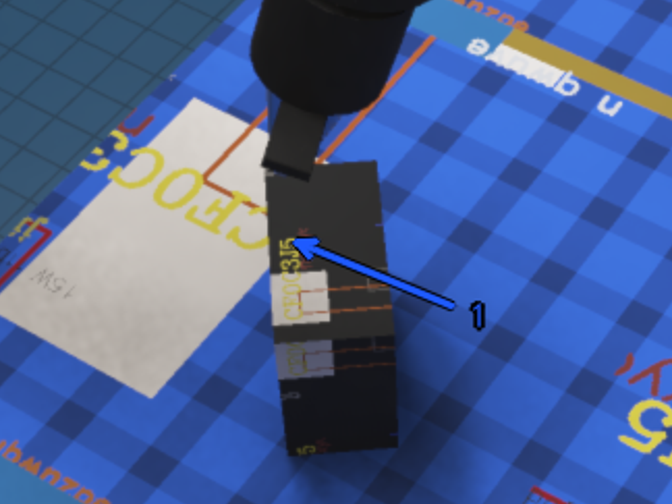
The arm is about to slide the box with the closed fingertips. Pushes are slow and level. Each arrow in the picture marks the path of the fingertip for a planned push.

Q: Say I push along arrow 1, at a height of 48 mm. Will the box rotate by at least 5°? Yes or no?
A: Yes
